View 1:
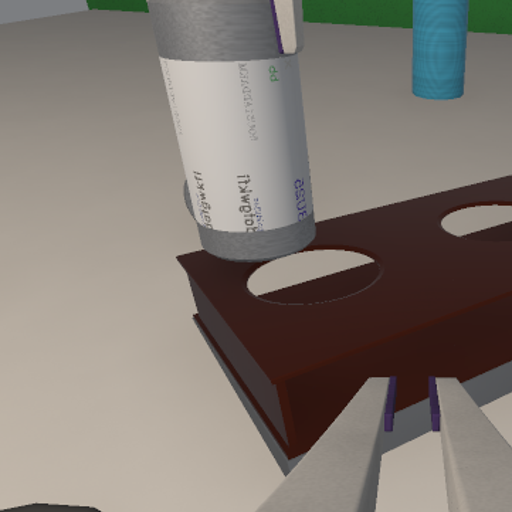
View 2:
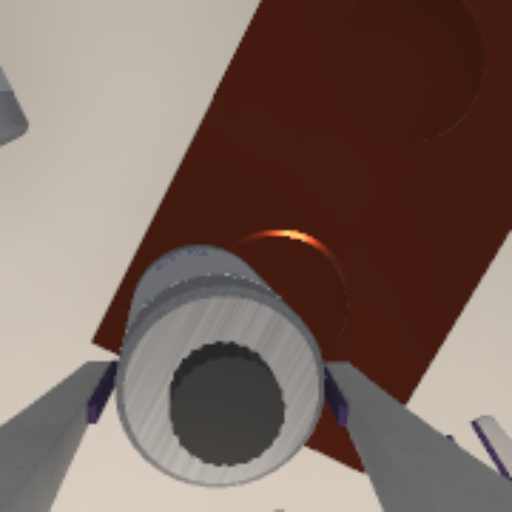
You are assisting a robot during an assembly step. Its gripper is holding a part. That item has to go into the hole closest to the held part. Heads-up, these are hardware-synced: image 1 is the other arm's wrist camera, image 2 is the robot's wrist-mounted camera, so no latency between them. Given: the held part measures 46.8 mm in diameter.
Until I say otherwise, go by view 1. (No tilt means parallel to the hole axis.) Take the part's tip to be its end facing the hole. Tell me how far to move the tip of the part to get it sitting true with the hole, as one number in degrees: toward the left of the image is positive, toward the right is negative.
-2.1°
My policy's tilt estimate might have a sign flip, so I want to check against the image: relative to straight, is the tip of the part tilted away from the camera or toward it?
The tip is tilted away from the camera.
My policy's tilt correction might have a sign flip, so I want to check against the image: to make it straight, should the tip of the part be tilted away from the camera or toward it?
The tip should be tilted toward the camera.
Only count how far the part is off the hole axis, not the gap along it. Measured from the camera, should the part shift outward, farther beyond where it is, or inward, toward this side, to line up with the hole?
Inward
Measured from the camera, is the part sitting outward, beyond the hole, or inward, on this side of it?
Outward
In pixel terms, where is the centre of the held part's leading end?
(260, 240)
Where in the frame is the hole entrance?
(314, 271)
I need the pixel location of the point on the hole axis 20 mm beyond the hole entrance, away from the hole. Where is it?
(306, 224)
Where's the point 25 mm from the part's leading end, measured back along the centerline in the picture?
(250, 181)
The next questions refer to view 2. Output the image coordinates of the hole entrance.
(275, 309)
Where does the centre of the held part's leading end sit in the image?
(199, 310)
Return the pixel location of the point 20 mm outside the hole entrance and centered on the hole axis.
(282, 320)
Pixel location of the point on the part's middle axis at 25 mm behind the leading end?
(203, 326)
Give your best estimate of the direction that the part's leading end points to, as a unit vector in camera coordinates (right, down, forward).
[-0.10, -0.21, 0.97]
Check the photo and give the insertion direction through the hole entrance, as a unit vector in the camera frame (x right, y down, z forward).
[-0.05, -0.20, 0.98]
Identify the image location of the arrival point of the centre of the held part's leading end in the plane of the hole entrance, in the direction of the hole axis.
(199, 305)
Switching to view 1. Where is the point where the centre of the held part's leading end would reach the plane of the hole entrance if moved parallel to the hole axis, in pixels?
(264, 259)
